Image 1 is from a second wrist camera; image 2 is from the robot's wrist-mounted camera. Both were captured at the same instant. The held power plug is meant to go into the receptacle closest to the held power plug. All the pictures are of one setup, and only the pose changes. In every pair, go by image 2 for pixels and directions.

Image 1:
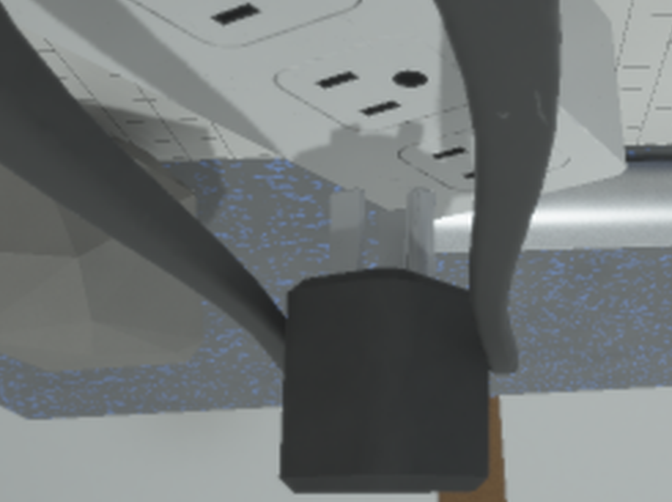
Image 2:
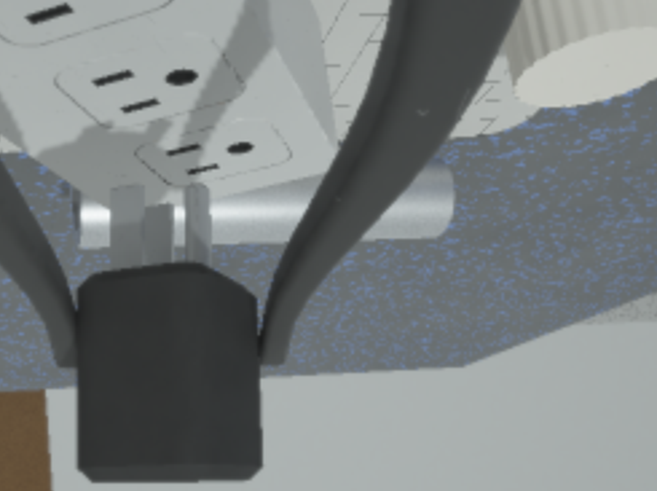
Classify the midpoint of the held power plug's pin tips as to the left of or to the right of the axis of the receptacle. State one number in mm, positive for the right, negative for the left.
0.8

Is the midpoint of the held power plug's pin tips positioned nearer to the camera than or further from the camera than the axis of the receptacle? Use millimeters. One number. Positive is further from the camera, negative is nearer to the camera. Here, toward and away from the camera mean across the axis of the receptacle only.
2.1

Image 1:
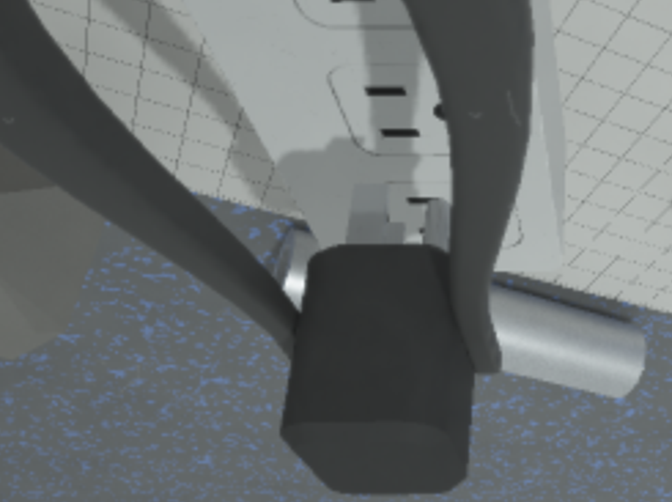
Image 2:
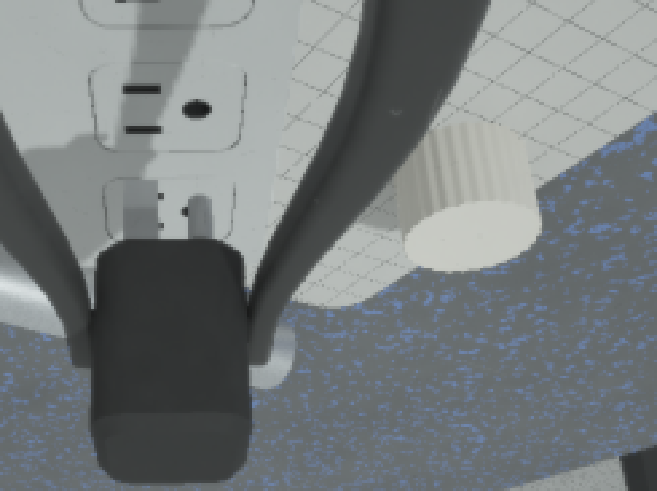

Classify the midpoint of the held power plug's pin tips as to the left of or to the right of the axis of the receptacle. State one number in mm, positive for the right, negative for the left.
0.0

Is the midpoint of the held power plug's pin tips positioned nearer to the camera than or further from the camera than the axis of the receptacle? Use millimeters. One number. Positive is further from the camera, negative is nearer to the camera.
0.0

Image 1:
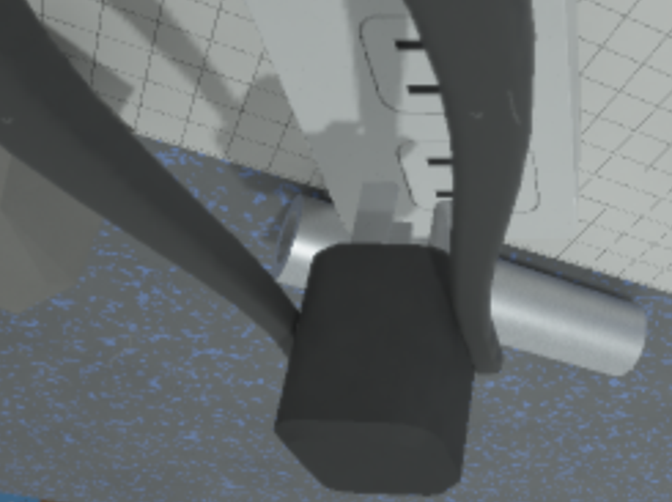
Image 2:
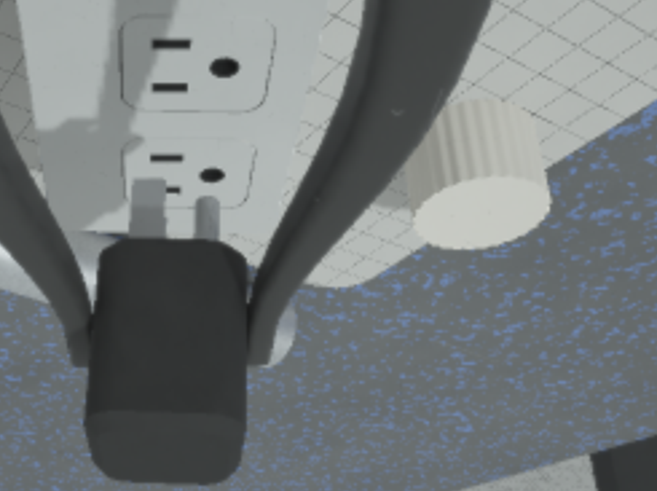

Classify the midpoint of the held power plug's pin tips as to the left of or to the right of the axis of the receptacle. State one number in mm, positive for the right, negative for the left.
-3.9

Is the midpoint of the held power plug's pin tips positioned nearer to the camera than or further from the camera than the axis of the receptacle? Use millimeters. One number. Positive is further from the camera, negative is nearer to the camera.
3.9

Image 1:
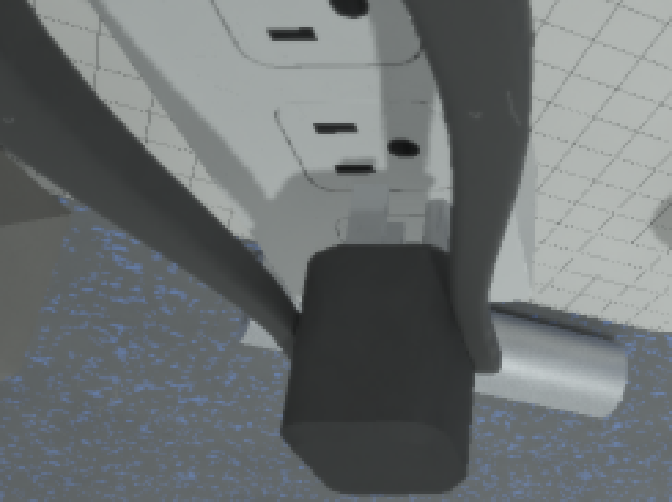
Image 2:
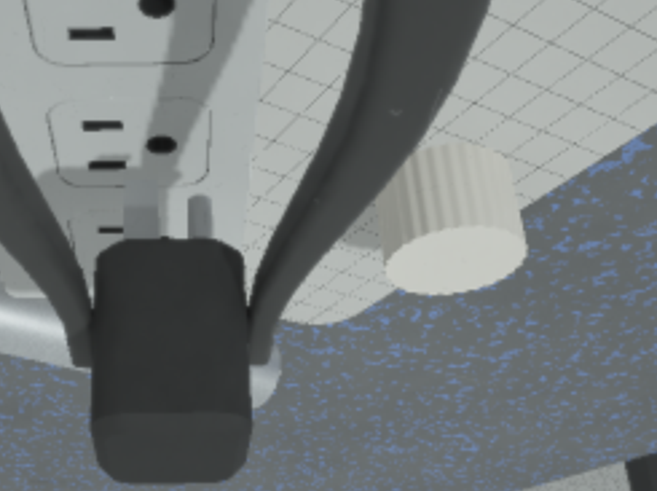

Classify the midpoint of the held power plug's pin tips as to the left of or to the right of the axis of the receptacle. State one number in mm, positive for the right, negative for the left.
7.2

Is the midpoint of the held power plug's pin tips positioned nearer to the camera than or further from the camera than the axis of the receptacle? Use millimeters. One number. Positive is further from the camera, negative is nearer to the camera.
2.5

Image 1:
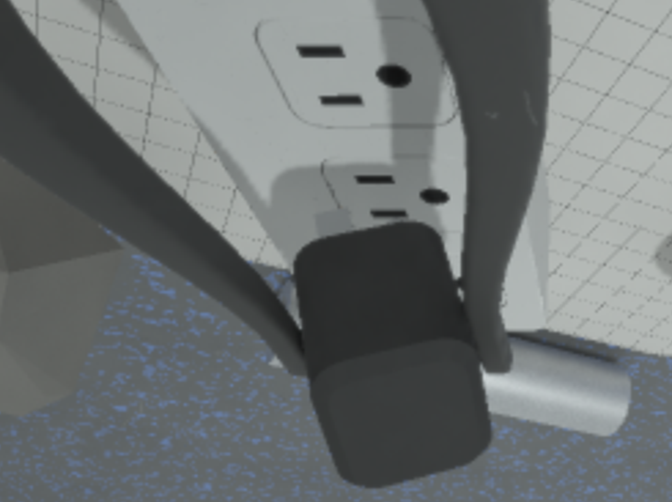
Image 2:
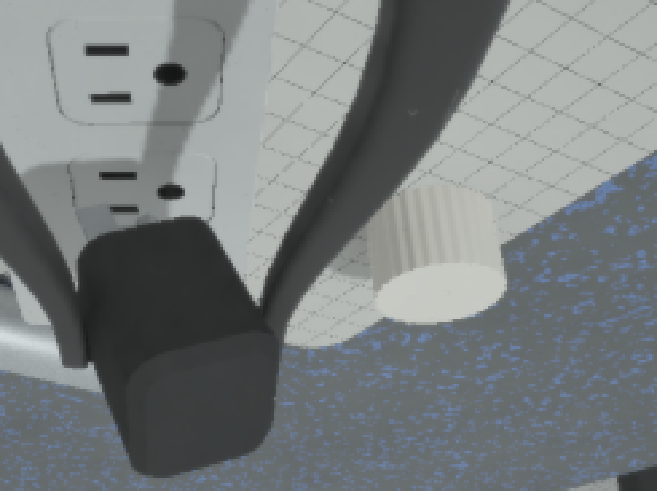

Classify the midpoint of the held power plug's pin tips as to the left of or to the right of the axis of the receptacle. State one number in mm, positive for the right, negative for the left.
-5.3

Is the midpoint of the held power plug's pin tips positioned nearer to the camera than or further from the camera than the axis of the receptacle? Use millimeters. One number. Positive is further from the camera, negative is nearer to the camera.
-7.8
